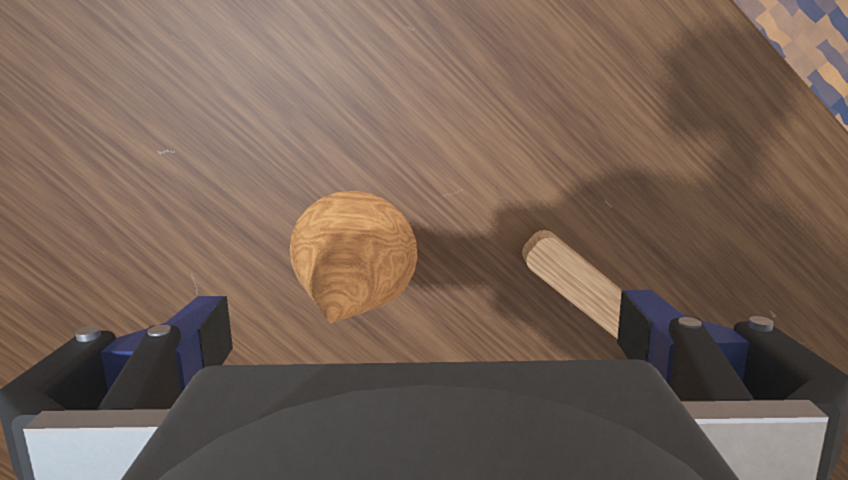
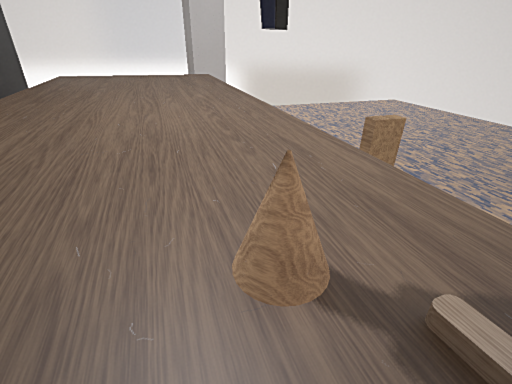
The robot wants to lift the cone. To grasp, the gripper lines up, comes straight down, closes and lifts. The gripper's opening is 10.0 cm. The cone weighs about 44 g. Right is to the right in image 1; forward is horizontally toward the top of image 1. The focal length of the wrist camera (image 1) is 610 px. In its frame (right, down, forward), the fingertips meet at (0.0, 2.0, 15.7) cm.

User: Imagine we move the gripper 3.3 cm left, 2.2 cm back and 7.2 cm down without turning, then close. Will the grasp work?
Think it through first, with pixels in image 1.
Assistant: Open fingertips: (206, 296) and (468, 293)
Their height above the table: 5.6 cm
Way in: clear.
The fingers overlap it by 1.9 cm from their tips.
Width at the pads: 1.6 cm
Once gripped, the pads press on it about 20° from head-on.
Weight: about 44 g
Center of mass: (348, 267), 0.1 cm horizontally from the middle of where it's gripped
The pads can hold that.
Answer: Yes
